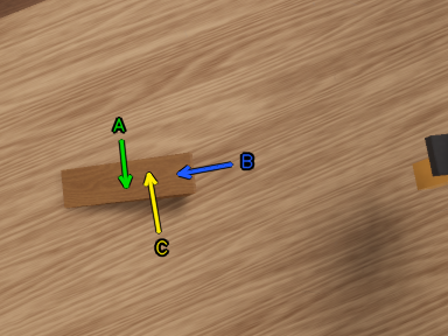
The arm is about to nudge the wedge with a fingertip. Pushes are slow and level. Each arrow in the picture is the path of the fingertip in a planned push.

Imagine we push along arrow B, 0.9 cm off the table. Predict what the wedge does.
It slides along with almost no turn.

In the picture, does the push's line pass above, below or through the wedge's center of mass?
Through it

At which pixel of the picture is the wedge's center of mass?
(143, 180)

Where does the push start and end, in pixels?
From (230, 164) to (179, 173)
